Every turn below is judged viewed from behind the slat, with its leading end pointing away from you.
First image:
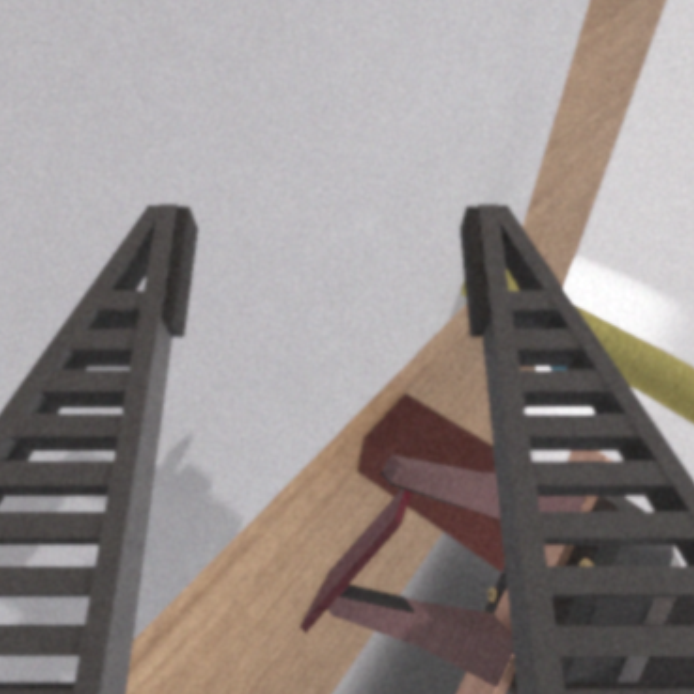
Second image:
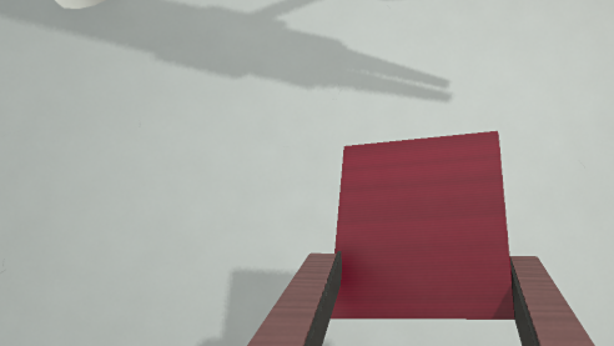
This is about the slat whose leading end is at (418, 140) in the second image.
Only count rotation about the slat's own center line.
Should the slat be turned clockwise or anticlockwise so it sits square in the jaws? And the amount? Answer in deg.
15 deg clockwise
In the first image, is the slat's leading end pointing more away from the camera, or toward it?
toward
